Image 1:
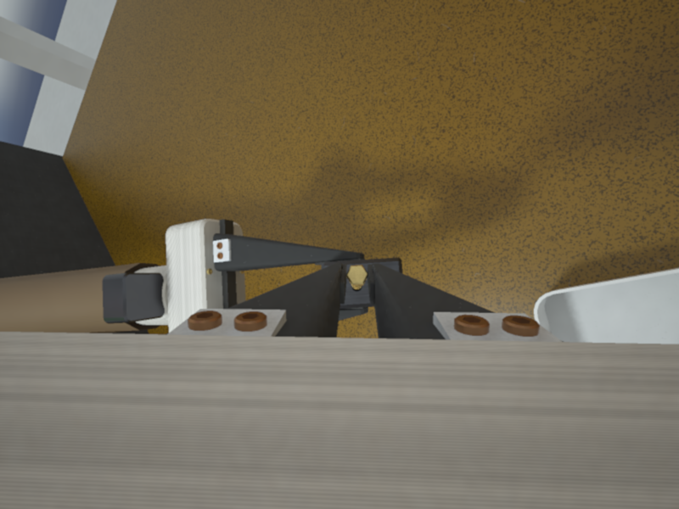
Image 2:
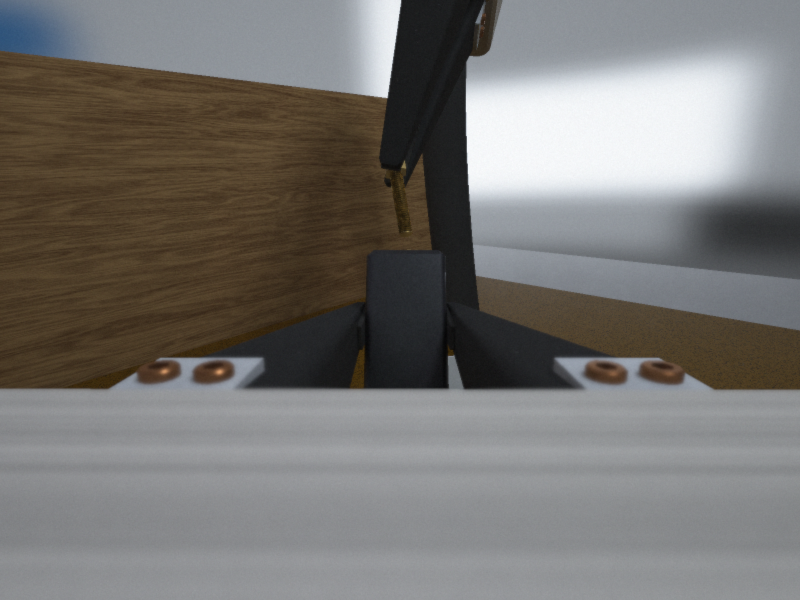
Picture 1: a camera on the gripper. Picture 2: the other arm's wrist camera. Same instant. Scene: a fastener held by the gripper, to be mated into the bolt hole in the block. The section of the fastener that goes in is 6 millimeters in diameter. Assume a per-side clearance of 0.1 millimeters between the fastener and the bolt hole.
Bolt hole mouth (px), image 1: (356,286)
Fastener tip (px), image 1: (356,284)
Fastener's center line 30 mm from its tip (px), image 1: (357,276)
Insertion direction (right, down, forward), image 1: [0.05, 0.07, 1.00]
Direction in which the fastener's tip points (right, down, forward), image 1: [0.04, 0.22, 0.97]
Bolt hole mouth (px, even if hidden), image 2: (409,266)
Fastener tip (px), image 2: (406,234)
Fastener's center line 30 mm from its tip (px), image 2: (395,173)
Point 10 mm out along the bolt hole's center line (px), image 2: (409,244)
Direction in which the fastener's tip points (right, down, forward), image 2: [0.15, 0.95, -0.26]
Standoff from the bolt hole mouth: 14.6 mm
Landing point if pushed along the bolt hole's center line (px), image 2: (406,266)
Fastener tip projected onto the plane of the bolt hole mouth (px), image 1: (356,284)

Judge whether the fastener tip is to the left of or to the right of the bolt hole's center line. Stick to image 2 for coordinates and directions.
Left

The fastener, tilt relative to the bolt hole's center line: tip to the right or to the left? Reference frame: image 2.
Right

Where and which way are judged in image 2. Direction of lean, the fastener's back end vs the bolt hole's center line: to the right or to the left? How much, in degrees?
Left, 9°
